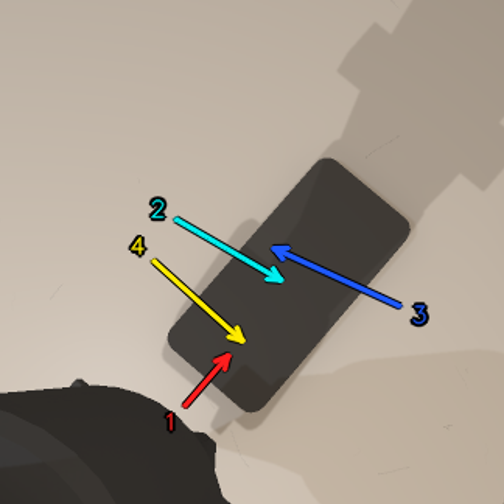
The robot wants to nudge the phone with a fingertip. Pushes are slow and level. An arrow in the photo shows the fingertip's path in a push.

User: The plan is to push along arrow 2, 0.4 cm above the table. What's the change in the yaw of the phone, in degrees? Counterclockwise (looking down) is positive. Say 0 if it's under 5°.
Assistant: 0
